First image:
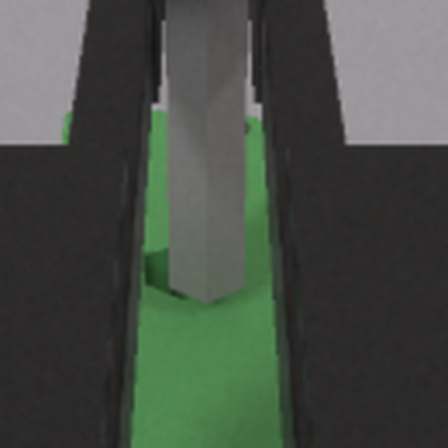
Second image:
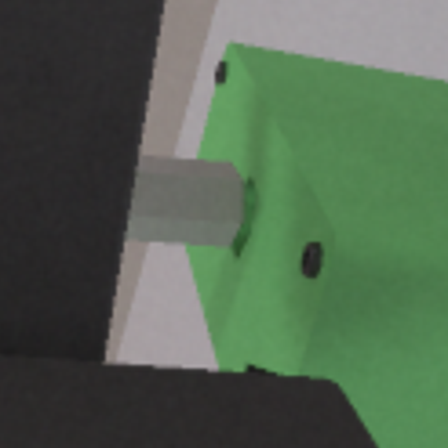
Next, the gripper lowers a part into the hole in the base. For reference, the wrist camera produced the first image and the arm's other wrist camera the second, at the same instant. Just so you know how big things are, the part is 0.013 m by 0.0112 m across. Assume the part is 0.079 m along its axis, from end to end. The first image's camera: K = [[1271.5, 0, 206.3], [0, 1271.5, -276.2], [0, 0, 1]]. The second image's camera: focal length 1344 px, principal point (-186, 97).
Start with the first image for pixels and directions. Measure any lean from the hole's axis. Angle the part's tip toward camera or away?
toward
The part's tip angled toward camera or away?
away
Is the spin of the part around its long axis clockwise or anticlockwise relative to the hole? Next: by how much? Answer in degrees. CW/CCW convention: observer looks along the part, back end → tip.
clockwise, 2 deg
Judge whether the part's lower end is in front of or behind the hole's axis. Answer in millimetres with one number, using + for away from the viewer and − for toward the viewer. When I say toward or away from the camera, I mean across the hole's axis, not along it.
-4.2
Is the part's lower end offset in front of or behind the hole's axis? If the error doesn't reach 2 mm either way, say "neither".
in front
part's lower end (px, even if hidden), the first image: (206, 273)
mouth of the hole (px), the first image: (182, 269)
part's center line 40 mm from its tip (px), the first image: (206, 54)
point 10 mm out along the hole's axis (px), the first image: (186, 213)
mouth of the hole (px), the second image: (242, 217)
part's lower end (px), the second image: (234, 204)
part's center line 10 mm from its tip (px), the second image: (167, 200)
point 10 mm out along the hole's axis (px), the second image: (177, 204)
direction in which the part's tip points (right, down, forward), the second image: [1.00, 0.07, 0.00]
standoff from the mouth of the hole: 2.8 mm
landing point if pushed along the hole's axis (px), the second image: (253, 208)
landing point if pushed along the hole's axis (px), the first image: (205, 289)
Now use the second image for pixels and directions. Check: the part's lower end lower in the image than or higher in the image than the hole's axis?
higher
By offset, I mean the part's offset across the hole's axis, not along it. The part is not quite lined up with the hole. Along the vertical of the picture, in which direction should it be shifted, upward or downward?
Downward
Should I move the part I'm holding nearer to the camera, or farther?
I should move it farther.
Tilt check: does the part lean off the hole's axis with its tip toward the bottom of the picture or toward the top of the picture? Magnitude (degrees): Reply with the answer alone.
up, 7 deg
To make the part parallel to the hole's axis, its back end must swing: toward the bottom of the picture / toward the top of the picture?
up
